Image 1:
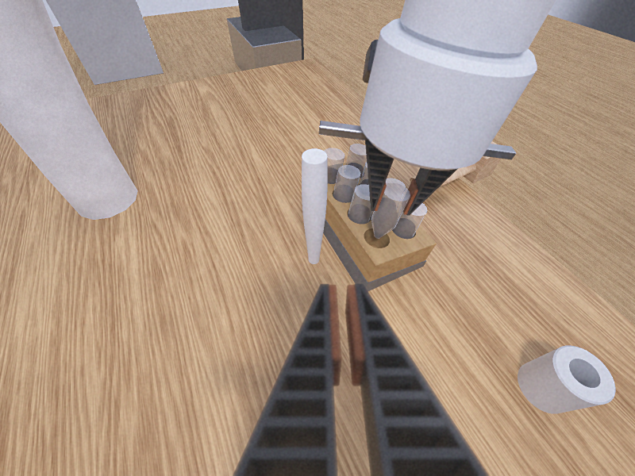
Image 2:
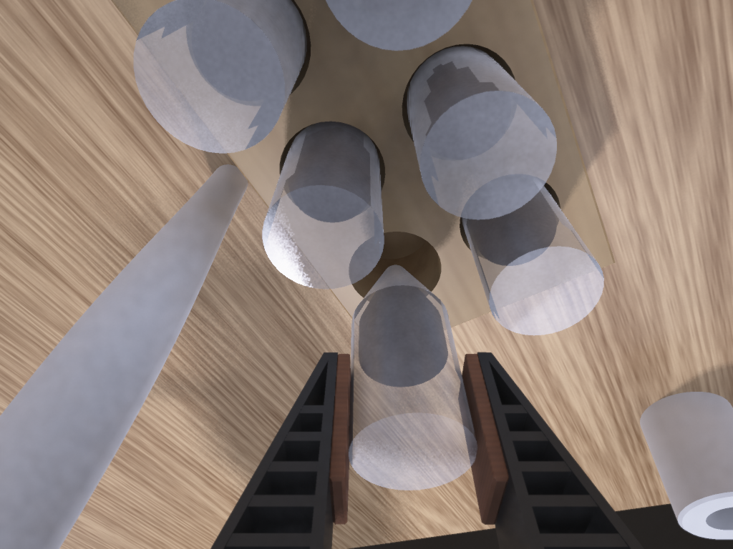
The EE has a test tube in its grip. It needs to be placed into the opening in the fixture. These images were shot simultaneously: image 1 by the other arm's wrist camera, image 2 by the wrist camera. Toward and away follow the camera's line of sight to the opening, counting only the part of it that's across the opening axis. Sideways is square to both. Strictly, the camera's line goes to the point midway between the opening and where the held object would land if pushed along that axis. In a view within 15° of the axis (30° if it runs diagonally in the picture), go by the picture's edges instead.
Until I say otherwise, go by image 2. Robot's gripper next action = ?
It's lined up and straight, so push it straight in.
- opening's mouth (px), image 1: (376, 237)
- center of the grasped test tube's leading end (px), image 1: (377, 236)
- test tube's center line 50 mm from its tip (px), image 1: (394, 195)
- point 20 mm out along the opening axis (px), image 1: (383, 223)
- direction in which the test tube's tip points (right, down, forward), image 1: [-0.12, 0.65, 0.75]
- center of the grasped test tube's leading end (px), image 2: (395, 273)
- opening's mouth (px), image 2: (395, 271)
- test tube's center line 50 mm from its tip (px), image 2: (411, 434)
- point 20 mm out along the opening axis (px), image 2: (399, 320)
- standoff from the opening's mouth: 1.6 mm
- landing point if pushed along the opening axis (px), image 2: (394, 270)
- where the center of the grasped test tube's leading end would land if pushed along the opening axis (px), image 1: (376, 237)
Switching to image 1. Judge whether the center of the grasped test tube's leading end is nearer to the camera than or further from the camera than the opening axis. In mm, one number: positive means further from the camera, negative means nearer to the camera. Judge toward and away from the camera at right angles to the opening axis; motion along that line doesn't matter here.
+0.4
